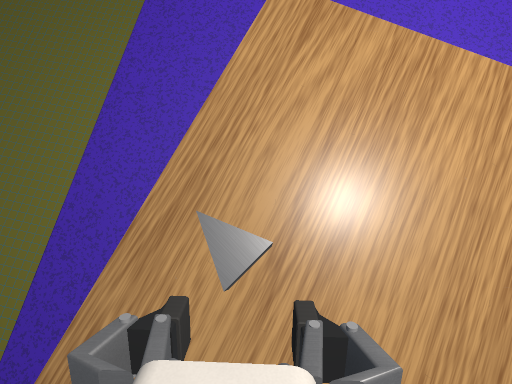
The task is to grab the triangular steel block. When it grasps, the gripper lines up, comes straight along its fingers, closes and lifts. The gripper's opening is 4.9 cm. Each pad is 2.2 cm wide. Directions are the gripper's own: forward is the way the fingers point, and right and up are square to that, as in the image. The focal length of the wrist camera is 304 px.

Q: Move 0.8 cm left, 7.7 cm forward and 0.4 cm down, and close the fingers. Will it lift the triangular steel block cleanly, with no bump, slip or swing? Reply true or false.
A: false

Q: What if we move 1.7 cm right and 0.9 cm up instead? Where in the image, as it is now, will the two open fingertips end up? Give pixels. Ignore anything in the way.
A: [225, 304] and [329, 307]

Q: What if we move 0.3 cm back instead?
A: [188, 323] and [292, 327]

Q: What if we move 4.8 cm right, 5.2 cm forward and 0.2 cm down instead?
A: [284, 271] and [361, 274]
